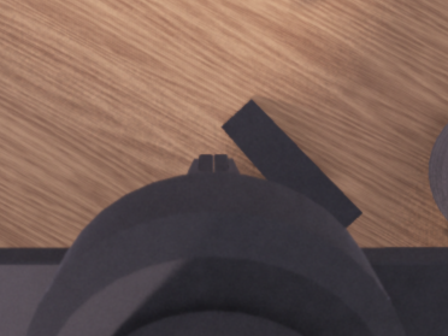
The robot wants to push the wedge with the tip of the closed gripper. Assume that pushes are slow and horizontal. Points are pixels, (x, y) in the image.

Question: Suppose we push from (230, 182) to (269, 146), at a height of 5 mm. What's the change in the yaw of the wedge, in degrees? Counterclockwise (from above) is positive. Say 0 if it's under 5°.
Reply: -29
